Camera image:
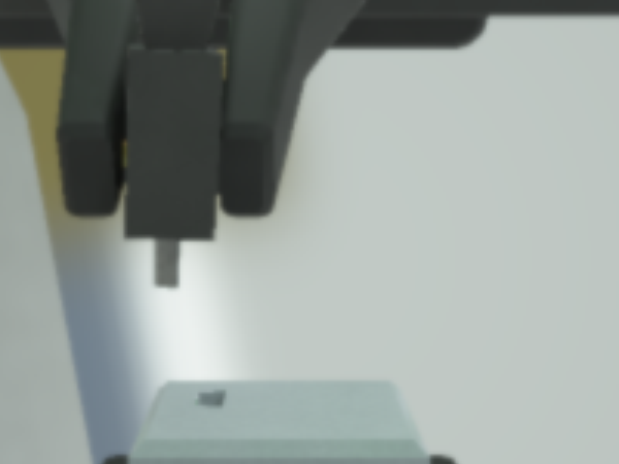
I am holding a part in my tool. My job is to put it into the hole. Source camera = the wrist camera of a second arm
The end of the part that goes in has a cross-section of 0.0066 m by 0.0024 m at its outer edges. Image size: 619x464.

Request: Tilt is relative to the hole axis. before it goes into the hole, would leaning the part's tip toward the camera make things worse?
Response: no
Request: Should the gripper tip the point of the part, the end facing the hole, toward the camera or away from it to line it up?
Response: Toward the camera
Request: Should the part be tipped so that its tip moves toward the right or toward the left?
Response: Its tip should move toward the right.
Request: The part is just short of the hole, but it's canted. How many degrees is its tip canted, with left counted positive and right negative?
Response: +3°
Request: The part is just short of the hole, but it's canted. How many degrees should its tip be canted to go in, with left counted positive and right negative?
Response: -3°
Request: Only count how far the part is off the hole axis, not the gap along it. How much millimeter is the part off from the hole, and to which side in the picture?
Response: 4 mm to the left
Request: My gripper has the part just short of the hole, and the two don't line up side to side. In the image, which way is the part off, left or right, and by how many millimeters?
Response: Left, 4 mm
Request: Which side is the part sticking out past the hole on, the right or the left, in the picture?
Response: left
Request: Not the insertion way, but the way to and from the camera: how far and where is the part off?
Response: 3 mm too close to the camera
